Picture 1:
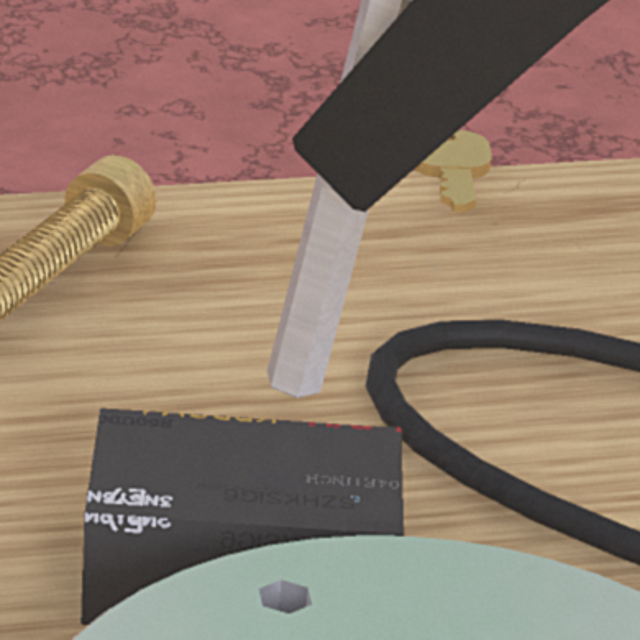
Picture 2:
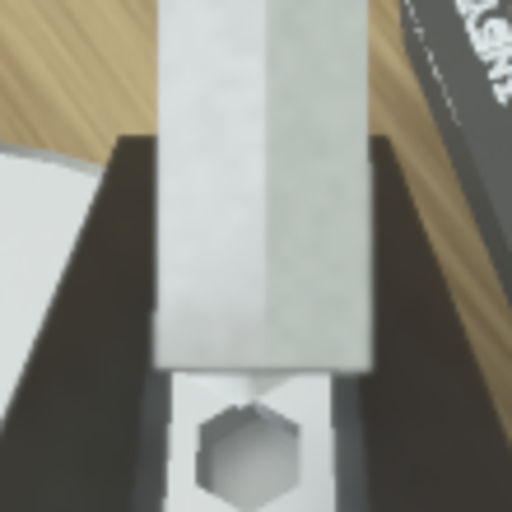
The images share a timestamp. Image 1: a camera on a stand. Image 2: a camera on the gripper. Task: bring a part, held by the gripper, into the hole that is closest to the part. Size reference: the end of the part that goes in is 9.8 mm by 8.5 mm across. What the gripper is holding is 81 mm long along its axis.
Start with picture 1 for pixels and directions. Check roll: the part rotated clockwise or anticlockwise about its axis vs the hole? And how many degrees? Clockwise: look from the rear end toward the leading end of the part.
0 degrees
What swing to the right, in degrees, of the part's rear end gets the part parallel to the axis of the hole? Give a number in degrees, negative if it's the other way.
-9
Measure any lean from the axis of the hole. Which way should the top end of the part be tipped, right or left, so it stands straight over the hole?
It should be tipped left.
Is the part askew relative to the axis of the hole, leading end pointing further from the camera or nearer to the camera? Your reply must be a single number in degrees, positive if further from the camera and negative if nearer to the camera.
-3
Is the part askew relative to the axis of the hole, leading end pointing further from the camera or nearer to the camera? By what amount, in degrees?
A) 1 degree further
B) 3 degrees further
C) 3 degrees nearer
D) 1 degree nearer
C
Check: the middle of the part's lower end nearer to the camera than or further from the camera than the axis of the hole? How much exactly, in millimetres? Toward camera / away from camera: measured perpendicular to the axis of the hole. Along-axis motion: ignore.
3.8 mm further
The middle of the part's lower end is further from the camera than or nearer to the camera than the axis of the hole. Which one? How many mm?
3.8 mm further
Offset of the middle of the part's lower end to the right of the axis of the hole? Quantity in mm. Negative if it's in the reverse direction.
-1.6
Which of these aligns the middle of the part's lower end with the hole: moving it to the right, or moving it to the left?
Right
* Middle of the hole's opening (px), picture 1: [285, 596]
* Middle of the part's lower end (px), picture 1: [292, 384]
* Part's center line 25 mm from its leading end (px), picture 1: [326, 254]
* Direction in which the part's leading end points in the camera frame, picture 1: [-0.21, 0.87, 0.44]
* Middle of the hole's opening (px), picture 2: [248, 455]
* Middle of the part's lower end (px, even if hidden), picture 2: [240, 337]
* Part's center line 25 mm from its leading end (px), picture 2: [245, 317]
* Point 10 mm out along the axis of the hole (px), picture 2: [237, 438]
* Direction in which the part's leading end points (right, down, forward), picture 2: [0.03, 0.11, 0.99]
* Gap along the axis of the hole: 41.0 mm
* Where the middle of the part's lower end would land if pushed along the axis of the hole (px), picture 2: [284, 422]
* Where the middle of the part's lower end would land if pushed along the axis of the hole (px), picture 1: [277, 582]
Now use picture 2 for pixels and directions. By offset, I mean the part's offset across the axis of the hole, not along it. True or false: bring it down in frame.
True
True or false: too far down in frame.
False
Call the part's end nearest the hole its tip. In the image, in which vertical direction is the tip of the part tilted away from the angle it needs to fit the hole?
Up
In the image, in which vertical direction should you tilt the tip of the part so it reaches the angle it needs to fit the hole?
Down
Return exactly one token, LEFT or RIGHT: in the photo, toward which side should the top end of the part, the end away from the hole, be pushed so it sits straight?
LEFT
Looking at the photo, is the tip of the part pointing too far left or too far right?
It's pointing too far left.
